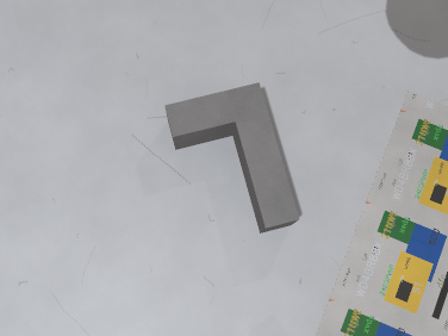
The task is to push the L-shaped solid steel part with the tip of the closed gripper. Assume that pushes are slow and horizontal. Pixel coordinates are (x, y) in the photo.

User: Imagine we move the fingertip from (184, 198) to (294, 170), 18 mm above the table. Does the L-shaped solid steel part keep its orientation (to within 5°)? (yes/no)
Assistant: no
